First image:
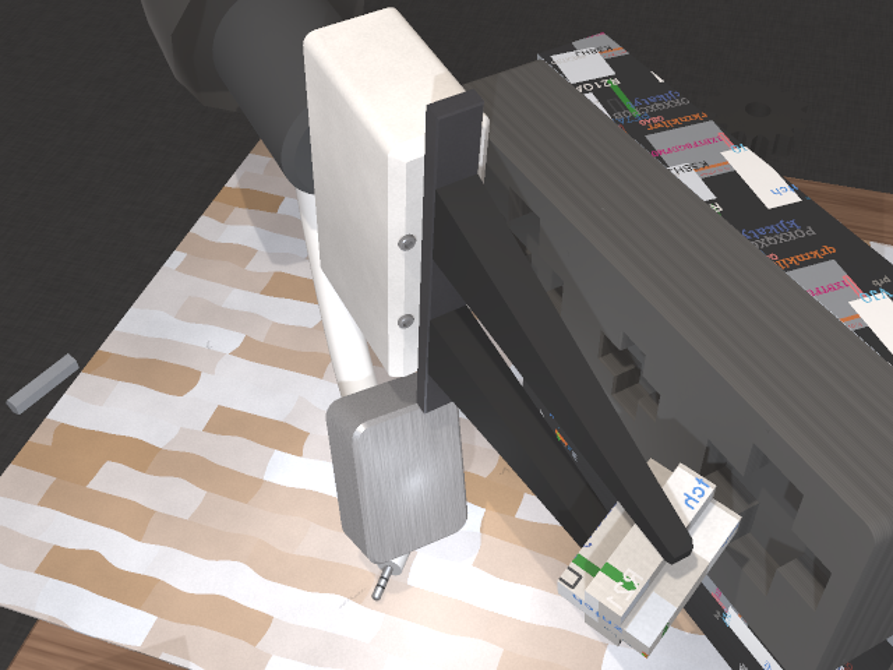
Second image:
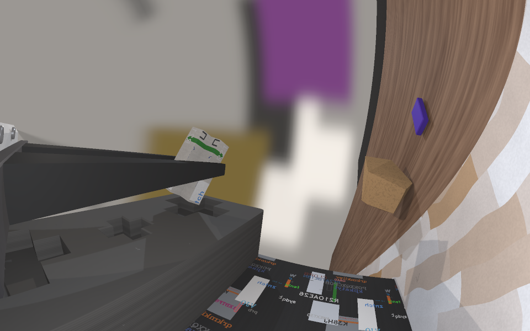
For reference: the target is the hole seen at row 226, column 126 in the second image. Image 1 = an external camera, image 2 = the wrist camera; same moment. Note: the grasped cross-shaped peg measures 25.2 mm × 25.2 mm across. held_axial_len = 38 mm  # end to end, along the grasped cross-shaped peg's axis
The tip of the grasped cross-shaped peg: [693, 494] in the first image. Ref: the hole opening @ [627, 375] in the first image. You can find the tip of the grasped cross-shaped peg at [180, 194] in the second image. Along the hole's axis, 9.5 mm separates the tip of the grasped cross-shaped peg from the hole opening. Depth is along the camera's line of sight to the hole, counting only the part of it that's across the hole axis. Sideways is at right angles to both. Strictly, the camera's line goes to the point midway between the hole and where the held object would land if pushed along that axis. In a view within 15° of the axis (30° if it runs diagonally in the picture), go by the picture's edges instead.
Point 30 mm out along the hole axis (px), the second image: [125, 161]
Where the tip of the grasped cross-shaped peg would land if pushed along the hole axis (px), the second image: [180, 209]
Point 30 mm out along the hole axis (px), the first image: [532, 419]
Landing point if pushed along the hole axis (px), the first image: [724, 478]
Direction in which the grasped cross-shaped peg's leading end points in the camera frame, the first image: [0.63, -0.70, 0.34]

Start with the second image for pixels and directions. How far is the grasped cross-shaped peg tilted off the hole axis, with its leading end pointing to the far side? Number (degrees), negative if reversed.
-3

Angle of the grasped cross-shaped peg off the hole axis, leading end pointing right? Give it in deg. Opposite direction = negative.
-24

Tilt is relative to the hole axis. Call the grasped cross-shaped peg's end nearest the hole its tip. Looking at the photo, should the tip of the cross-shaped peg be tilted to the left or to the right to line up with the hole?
To the right.
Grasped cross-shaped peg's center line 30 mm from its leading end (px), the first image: [622, 591]
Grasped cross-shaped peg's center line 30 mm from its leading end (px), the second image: [203, 149]

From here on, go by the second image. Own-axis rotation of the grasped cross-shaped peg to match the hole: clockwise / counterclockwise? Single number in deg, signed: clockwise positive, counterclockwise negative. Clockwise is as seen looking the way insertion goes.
-7

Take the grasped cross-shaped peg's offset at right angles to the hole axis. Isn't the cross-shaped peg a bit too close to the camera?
No
